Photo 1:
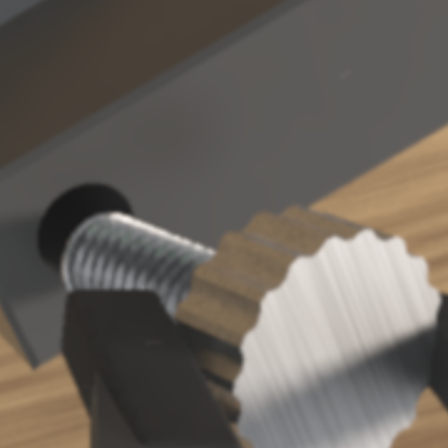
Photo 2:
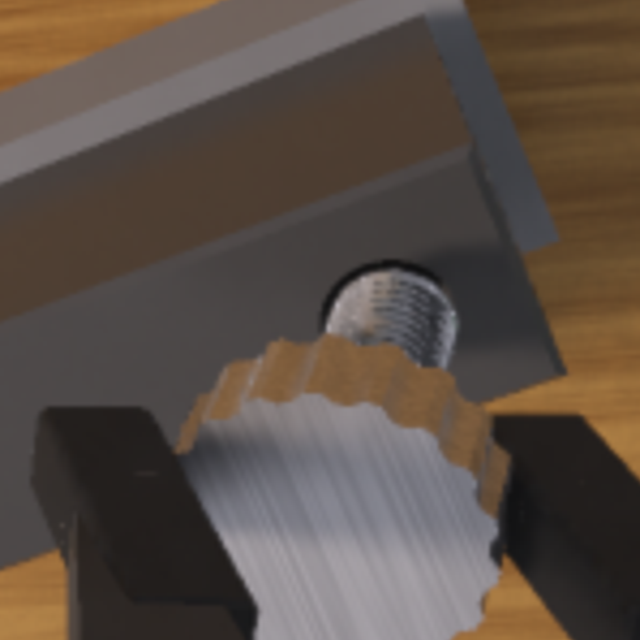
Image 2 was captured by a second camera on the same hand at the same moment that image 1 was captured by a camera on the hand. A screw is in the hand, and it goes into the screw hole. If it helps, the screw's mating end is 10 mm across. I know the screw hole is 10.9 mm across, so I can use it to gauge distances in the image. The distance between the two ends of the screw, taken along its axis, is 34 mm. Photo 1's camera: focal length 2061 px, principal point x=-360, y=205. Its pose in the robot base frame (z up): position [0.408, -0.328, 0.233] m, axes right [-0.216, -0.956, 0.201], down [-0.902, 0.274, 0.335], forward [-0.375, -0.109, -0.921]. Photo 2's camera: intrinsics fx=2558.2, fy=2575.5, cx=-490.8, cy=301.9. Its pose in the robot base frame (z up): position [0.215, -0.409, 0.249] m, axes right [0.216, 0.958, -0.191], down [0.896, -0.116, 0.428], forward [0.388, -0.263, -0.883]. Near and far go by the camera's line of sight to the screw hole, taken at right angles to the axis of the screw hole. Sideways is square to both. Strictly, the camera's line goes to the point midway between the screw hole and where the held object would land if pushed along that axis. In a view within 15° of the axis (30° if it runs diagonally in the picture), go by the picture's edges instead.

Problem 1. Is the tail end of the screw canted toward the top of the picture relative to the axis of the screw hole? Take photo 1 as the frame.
yes

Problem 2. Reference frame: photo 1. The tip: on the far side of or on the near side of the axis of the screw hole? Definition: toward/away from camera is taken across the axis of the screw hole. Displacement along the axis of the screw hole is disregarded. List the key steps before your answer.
Photo 1: tip at x=98, y=257, screw hole at x=86, y=231
Photo 2: tip at x=395, y=321, screw hole at x=387, y=319
Let g be the gap along the axis, d the offset away from photo 1's camera, and s the offset downward in photo 1
s ≈ 1.2 mm
In photo 1 it looks 2.7 mm out along the axis: 0.52 g + 0.85 d = 2.7
In photo 2 it looks 0.3 mm out along the axis: 0.45 g - 0.79 d - 0.41 s = 0.3
Solving: g = 3.5 mm, d = 1.0 mm
Answer: far side

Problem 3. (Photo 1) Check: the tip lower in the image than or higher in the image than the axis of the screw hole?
lower

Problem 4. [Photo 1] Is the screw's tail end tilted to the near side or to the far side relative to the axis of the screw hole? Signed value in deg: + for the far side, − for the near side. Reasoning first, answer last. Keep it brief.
Tip at x=98, y=257
30 mm back along its center line: x=307, y=347
If it were straight, that would be at x=234, y=378
The difference has a component of 38.5 px to the far side
At about 9.2 px/mm, that's 38.5 / 9.2 = 4.2 mm
Its tail end leans asin(4.2 / 30) = 8° that way, so its tip points to the near side
Answer: 8
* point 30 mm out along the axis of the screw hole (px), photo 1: x=218, y=346
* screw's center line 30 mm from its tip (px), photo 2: x=332, y=510
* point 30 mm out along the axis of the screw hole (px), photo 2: x=433, y=498
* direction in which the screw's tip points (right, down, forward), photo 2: [0.43, -0.45, 0.78]
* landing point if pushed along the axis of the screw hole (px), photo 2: x=390, y=302
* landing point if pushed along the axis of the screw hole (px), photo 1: x=84, y=245
